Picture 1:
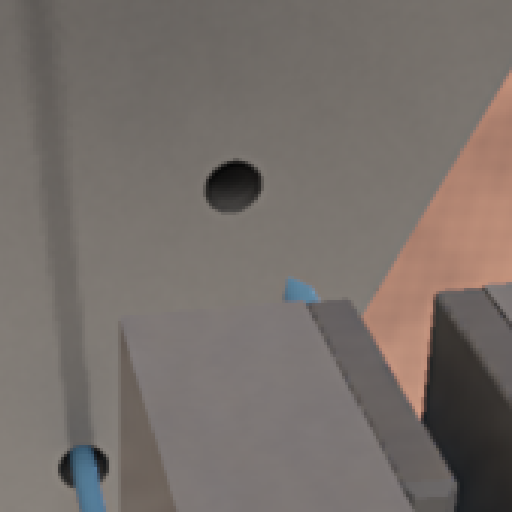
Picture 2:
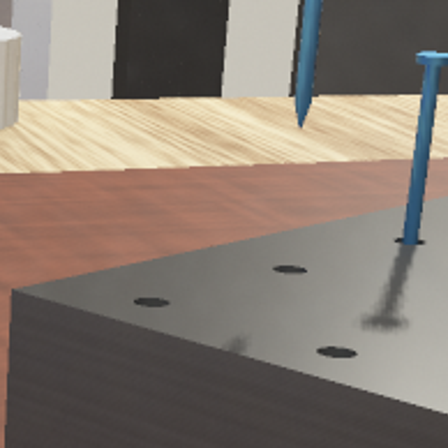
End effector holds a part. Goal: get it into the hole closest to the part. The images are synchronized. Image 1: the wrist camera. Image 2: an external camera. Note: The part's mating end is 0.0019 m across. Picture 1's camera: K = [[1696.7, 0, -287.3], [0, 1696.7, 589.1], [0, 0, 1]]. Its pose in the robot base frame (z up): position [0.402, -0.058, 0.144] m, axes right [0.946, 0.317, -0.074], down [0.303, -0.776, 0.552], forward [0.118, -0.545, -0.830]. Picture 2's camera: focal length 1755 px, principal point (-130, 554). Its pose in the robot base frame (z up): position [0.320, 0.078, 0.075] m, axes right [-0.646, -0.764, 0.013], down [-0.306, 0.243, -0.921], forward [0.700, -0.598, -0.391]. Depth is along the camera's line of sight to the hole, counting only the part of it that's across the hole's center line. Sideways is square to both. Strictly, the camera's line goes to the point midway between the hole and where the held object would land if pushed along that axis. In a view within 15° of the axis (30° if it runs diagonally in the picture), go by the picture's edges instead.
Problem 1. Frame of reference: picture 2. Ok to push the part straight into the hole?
Yes. It's lined up and straight, so guide it straight in.
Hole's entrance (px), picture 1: (233, 186)
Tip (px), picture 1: (289, 279)
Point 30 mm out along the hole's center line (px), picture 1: (330, 378)
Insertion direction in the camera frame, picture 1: [0.07, -0.55, 0.83]
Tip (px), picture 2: (300, 128)
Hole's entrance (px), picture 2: (289, 269)
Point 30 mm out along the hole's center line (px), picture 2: (318, 1)
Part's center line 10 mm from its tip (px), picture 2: (309, 36)
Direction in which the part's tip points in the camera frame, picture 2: [-0.01, 0.92, 0.39]
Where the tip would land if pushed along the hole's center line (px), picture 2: (285, 269)
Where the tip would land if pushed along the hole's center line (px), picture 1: (241, 186)
